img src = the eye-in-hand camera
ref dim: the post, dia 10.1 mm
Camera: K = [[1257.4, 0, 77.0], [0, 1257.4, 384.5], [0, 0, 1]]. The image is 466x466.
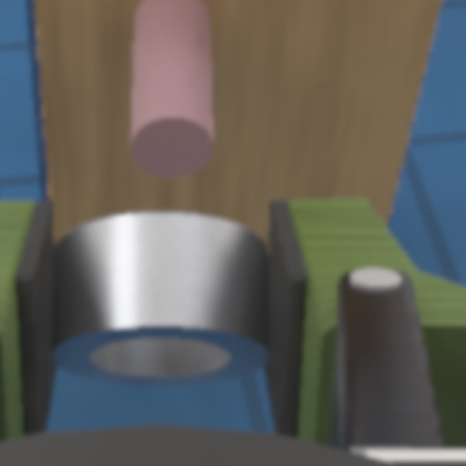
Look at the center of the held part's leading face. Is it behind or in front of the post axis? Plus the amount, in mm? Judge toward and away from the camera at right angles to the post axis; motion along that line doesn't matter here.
6.3 mm behind
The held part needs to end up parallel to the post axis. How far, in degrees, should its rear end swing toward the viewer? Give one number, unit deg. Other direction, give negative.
21
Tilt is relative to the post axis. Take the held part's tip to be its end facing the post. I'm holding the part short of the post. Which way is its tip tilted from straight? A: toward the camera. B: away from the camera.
A
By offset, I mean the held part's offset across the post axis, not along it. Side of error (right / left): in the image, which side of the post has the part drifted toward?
Left
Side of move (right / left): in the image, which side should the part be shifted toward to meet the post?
Right
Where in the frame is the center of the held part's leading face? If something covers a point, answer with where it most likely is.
(160, 252)
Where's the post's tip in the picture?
(172, 148)
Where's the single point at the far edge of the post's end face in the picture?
(171, 178)
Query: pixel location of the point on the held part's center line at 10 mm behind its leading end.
(160, 331)
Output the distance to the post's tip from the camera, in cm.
15.7 cm
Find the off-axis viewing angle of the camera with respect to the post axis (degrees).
43
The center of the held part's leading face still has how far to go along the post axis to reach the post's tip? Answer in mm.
11.3 mm
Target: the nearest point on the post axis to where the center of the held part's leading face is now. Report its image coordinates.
(171, 215)
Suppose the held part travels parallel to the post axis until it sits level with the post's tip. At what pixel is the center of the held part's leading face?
(161, 185)
